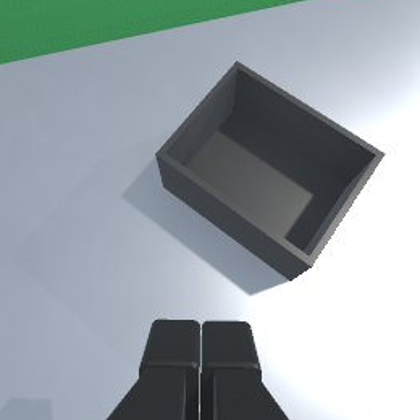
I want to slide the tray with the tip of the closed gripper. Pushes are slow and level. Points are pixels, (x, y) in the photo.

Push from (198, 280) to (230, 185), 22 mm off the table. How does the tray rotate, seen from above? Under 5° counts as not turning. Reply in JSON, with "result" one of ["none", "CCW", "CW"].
{"result": "CW"}

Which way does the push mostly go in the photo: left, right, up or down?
up
